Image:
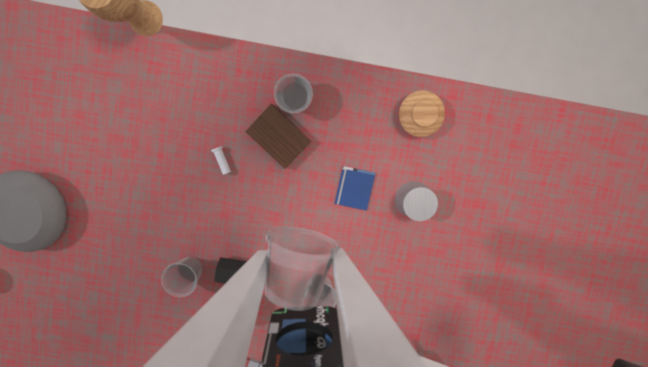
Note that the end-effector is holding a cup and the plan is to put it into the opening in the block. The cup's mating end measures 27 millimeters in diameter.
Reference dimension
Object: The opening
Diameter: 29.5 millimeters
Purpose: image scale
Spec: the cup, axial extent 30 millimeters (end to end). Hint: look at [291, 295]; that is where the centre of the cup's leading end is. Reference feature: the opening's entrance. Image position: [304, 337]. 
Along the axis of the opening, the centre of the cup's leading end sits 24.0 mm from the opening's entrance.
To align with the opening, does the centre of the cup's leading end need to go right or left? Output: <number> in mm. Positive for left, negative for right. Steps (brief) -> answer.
Leading end at [291, 295], opening at [304, 337]
Gap along the axis ≈ 24.0 mm
Pushed straight in, it lands at [293, 339]
Its miss has a component of 11.1 px left
Scale that way ≈ 1.94 px/mm
Offset = 11.1 / 1.94 = 5.7 mm
=> -5.7

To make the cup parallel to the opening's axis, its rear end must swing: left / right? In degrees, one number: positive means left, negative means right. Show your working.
Leading end at [291, 295]
20 mm back along its center line: [299, 258]
If it were straight, that would be at [290, 257]
The difference has a component of 9.2 px right
At about 2.03 px/mm, that's 9.2 / 2.03 = 4.5 mm
Its rear end leans asin(4.5 / 20) = 13° that way, so its leading end points left
=> 13

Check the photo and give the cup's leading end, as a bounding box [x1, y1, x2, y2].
[265, 281, 317, 310]

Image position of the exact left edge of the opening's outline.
[275, 338]

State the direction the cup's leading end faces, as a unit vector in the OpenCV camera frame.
[-0.21, 0.96, 0.16]
